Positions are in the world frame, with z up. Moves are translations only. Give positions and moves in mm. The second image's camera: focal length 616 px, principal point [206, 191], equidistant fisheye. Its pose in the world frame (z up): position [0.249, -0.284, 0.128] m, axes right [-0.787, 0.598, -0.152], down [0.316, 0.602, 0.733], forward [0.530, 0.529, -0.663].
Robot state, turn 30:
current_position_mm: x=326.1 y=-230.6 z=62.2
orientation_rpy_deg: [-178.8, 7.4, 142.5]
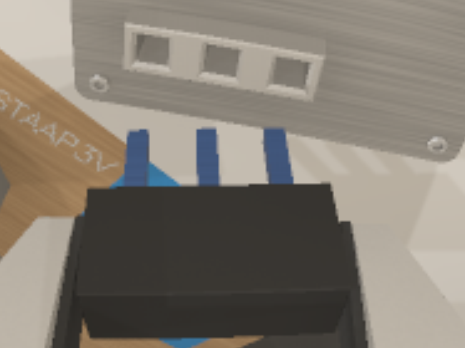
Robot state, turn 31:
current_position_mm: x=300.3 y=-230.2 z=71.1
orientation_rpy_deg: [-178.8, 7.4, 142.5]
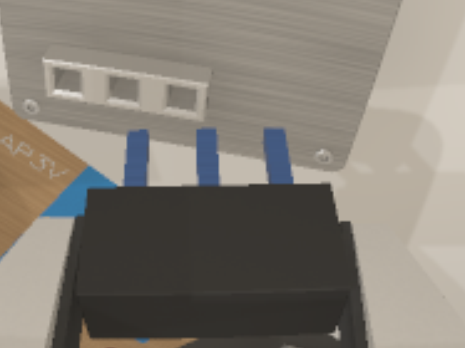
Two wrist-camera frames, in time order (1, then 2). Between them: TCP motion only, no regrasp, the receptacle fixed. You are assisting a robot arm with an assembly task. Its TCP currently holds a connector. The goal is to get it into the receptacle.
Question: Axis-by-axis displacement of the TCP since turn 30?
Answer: x=-25.8 y=0.4 z=8.9
